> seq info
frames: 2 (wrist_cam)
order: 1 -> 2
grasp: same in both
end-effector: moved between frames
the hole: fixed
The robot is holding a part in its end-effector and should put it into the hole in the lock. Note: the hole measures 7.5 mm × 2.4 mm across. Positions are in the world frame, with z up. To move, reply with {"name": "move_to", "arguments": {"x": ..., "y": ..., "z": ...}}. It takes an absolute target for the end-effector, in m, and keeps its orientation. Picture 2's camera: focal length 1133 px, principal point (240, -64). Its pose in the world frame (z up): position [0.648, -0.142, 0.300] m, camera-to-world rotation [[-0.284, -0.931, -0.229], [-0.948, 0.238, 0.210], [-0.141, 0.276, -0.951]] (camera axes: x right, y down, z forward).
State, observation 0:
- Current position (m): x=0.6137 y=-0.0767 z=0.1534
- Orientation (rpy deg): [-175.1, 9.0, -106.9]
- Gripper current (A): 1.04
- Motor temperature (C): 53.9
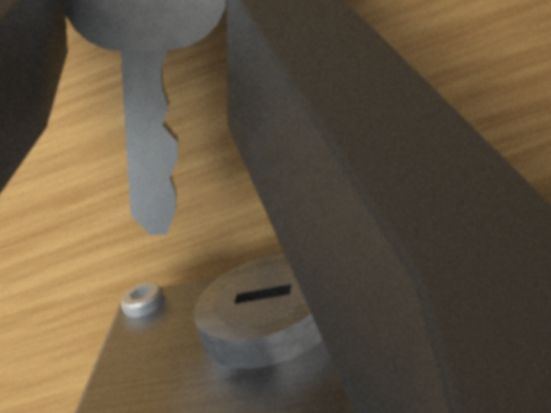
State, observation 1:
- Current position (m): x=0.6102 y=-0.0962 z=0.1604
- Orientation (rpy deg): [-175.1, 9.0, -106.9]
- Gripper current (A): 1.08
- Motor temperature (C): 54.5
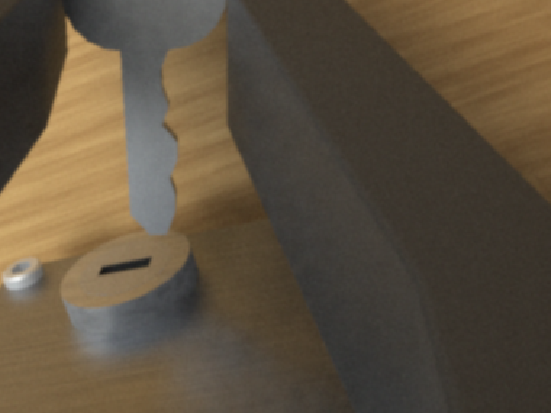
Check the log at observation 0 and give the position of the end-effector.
x=0.6137 y=-0.0767 z=0.1534
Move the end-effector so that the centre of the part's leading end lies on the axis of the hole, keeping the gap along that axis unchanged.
{"name": "move_to", "arguments": {"x": 0.6102, "y": -0.0903, "z": 0.1612}}
